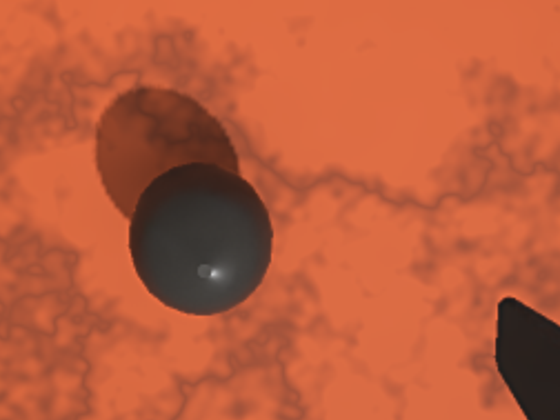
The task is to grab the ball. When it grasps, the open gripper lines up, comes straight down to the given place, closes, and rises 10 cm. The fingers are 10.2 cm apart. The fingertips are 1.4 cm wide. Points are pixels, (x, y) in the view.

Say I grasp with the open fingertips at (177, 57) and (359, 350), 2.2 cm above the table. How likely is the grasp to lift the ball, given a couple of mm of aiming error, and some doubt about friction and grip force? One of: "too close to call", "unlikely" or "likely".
unlikely
